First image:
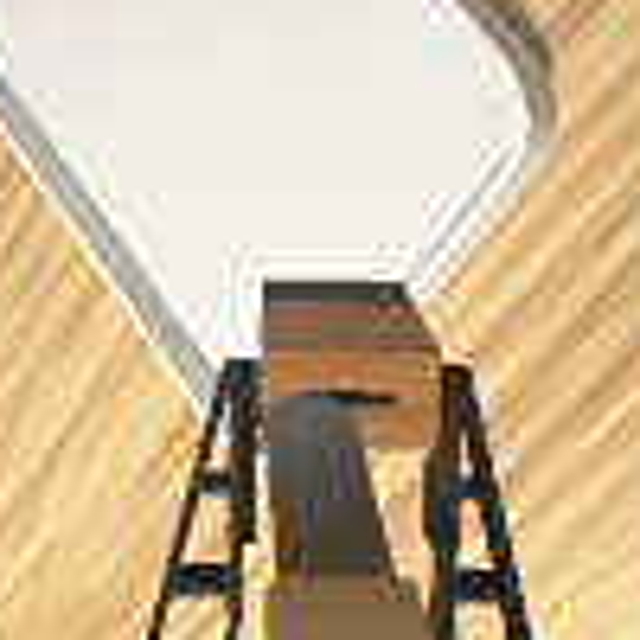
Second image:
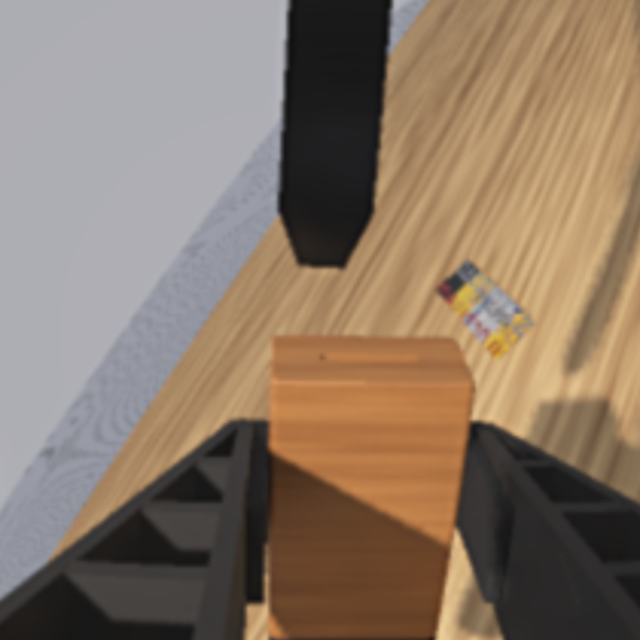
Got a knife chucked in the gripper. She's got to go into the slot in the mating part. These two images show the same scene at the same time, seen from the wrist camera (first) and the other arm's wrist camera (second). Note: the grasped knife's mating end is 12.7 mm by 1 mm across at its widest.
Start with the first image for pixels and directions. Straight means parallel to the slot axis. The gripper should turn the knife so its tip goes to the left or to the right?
So the tip goes to the right.
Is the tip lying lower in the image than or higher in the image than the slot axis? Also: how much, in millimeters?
2.8 mm higher
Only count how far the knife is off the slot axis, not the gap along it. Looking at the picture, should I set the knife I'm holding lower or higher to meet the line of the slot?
lower
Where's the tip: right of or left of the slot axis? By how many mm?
6.9 mm left
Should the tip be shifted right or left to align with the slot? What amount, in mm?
6.9 mm right
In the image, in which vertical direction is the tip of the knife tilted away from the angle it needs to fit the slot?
Up
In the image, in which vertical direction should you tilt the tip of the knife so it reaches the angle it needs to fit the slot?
Down
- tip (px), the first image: x=305, y=396
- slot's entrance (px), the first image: x=349, y=398
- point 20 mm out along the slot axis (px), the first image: x=356, y=427
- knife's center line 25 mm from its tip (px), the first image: x=314, y=452
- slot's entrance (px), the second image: x=369, y=357
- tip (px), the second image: x=321, y=267
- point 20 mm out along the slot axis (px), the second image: x=378, y=216
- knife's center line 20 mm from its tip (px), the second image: x=331, y=122
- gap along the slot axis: 12.0 mm
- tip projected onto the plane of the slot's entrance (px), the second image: x=318, y=348
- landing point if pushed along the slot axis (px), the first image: x=303, y=379
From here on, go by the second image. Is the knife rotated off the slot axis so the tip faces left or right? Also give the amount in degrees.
2° left
